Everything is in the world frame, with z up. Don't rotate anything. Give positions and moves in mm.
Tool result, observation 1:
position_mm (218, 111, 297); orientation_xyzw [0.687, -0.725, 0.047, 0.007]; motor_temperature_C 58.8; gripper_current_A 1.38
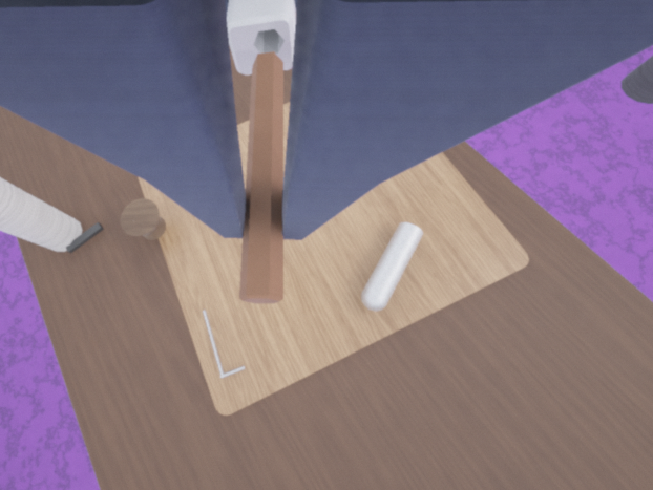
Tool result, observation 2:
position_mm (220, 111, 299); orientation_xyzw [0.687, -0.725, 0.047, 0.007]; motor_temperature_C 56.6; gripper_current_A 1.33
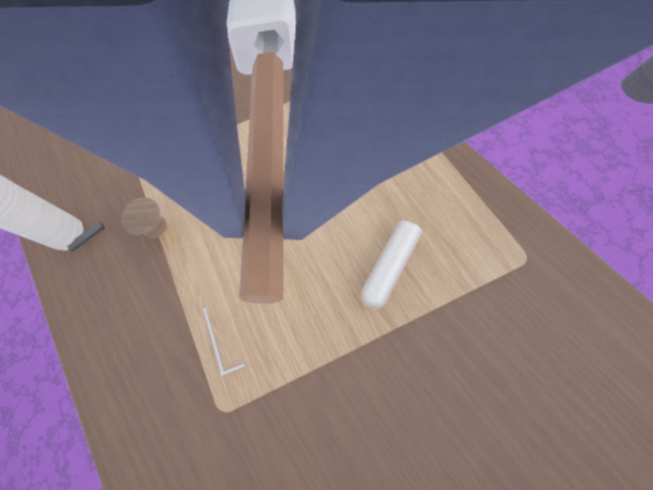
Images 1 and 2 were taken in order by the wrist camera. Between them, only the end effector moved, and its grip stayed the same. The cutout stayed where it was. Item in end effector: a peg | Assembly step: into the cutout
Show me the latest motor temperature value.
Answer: 56.6 C
